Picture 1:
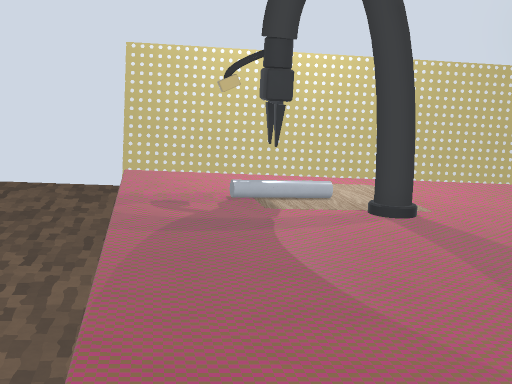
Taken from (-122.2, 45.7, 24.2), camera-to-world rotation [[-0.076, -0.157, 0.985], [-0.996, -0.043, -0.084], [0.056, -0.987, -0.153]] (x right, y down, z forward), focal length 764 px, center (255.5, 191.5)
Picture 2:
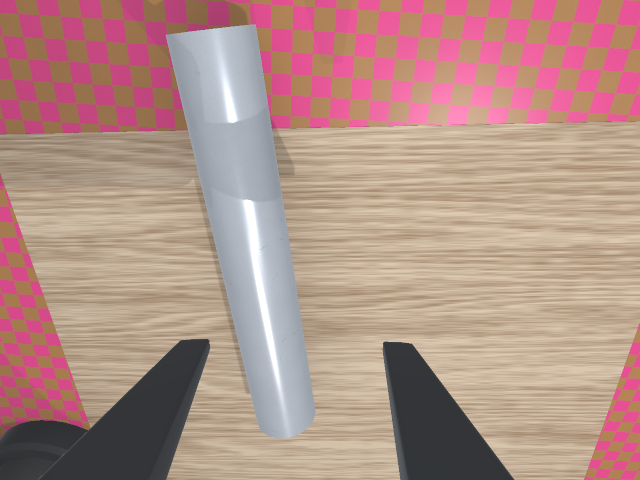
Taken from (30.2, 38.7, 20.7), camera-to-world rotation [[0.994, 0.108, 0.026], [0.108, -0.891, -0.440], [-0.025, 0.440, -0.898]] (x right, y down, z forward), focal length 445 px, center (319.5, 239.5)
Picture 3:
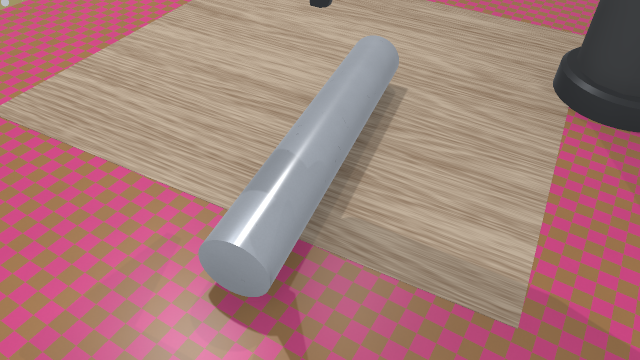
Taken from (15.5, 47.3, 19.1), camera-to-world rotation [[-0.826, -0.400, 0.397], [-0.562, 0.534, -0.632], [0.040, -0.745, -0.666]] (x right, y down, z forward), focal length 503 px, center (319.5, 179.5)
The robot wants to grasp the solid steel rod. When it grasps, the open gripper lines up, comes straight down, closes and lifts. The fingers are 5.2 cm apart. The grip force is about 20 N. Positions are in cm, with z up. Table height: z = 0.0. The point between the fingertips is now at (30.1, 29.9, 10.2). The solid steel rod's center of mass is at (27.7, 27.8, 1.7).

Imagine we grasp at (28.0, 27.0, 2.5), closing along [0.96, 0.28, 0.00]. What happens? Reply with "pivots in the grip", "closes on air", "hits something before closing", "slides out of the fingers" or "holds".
slides out of the fingers
